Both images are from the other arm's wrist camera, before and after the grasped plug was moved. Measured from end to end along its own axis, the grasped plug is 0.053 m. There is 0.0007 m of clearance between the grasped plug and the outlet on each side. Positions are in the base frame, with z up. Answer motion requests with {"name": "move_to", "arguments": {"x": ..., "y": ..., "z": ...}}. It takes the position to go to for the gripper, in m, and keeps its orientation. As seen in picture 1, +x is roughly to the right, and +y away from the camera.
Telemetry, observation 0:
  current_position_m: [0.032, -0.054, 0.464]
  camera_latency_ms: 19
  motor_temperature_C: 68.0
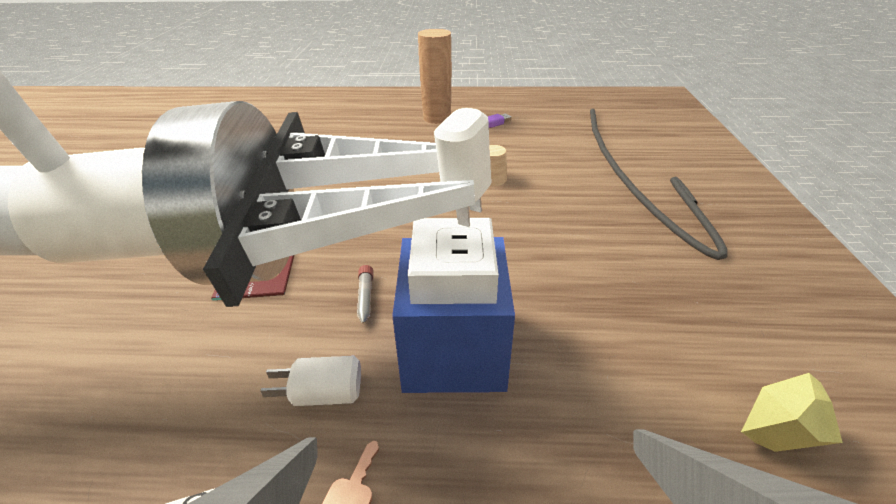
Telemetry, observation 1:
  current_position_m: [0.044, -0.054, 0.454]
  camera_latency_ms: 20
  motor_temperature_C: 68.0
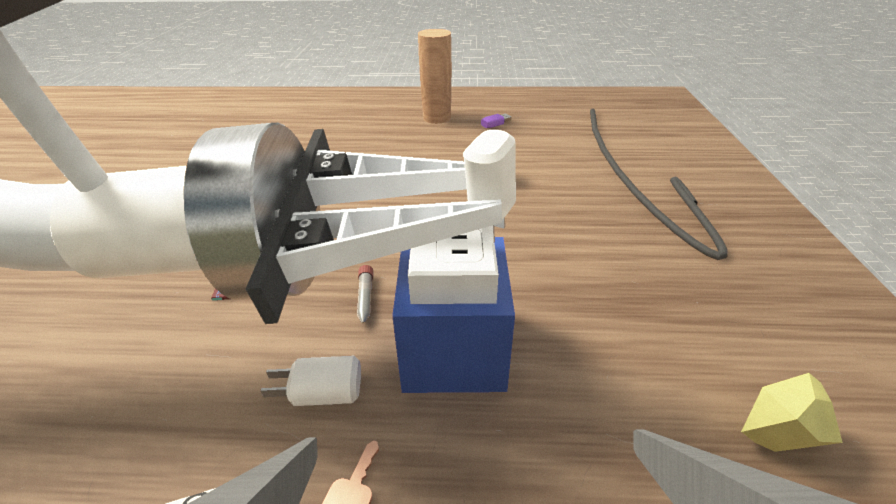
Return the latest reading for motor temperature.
68.0 C
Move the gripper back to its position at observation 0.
{"name": "move_to", "arguments": {"x": 0.032, "y": -0.054, "z": 0.464}}
